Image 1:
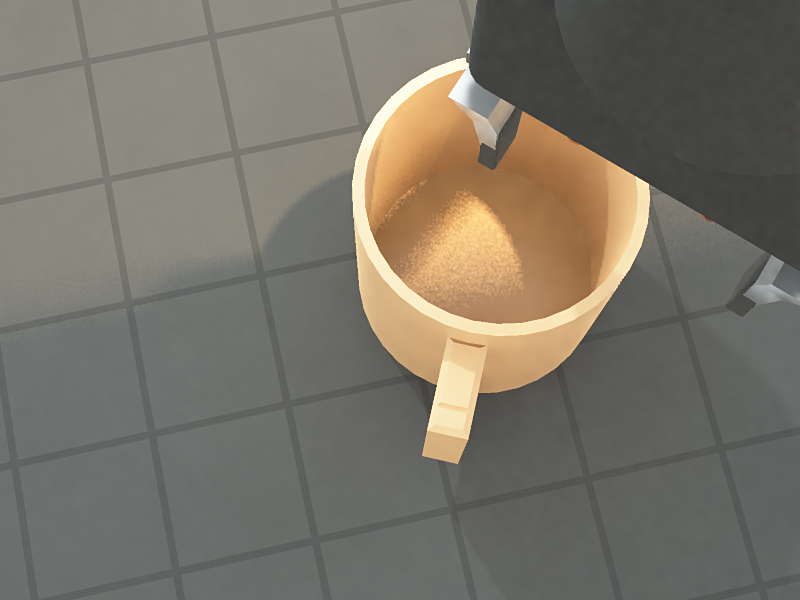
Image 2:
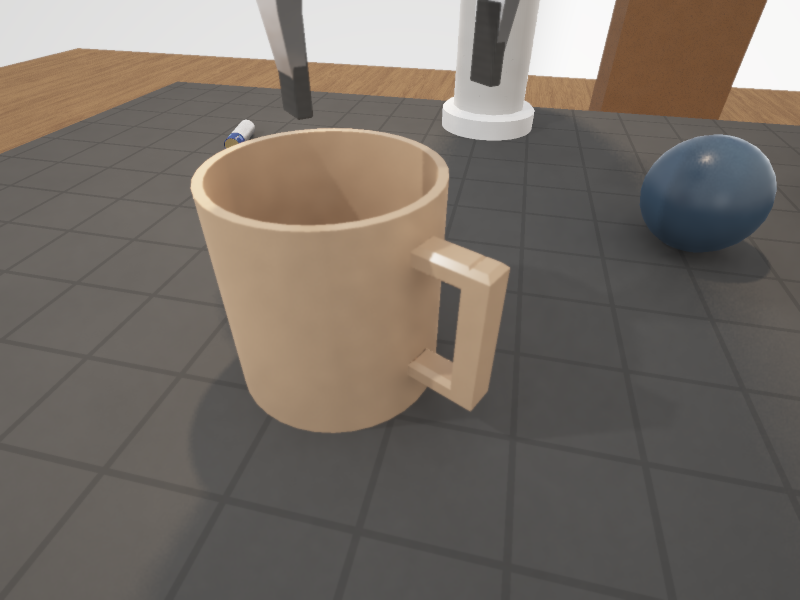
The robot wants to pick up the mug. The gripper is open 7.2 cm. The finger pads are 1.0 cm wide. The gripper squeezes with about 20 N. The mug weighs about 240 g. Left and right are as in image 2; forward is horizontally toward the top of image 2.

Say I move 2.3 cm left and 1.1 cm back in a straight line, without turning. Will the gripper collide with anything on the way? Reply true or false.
false
